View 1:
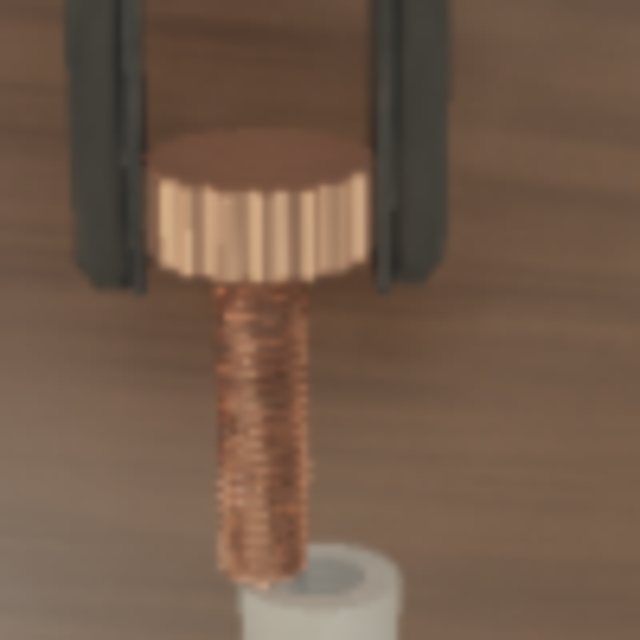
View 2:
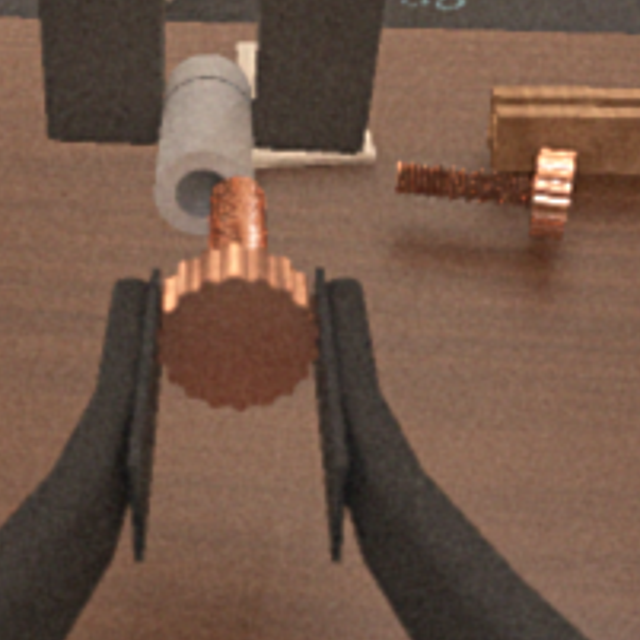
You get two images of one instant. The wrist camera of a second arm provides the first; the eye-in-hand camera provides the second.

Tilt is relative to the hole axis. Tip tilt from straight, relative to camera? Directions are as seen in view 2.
5° away from the camera.
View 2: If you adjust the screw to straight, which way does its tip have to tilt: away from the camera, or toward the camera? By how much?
Toward the camera, 5 degrees
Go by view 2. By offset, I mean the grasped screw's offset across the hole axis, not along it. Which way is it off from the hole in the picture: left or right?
Right
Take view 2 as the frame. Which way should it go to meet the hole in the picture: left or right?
Left
